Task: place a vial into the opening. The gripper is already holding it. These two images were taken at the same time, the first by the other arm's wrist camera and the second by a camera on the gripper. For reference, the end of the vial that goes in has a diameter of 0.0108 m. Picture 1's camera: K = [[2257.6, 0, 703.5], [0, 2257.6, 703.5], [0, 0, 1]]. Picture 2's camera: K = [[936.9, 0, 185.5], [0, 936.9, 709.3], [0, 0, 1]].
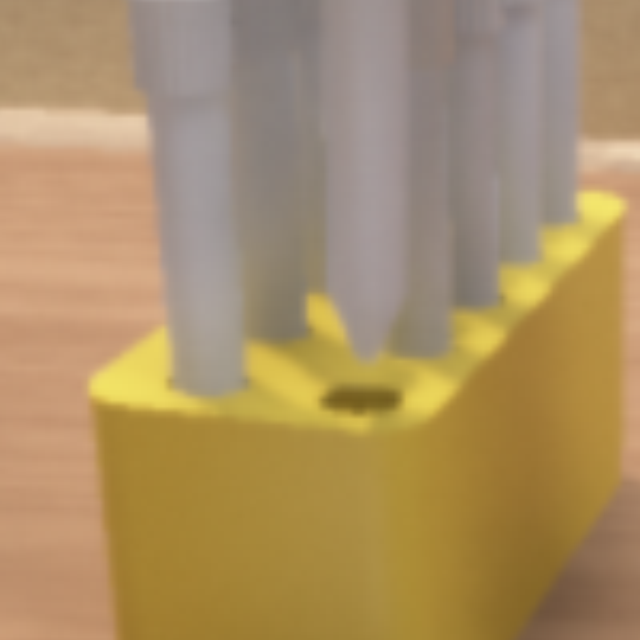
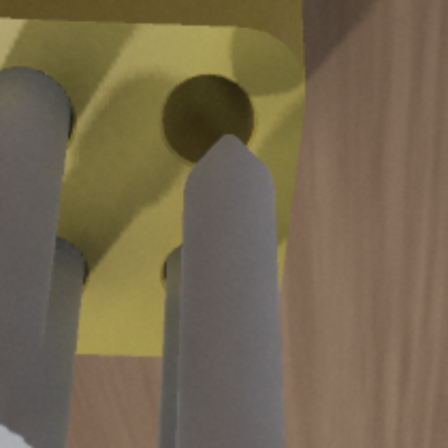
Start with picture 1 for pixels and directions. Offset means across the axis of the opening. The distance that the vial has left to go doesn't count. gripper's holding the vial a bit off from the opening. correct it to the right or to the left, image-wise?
to the left

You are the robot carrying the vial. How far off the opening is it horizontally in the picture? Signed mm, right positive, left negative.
+1 mm

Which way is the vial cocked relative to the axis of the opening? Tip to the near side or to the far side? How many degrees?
Far side, 1 deg

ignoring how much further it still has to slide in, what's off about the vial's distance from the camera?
it's too close

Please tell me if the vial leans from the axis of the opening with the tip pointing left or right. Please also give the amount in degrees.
Left, 2 deg
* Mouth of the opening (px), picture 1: (362, 398)
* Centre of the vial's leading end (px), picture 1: (366, 359)
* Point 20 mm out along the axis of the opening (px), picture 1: (355, 261)
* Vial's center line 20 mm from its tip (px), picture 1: (366, 220)
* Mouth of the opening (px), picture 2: (208, 124)
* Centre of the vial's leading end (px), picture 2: (228, 145)
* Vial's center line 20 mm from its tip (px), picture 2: (229, 252)
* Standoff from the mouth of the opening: 7 mm
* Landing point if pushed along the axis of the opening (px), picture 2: (229, 109)
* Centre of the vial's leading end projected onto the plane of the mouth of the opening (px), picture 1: (368, 405)

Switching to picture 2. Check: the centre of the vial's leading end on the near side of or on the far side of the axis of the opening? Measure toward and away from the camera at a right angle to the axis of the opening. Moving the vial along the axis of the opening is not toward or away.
Near side
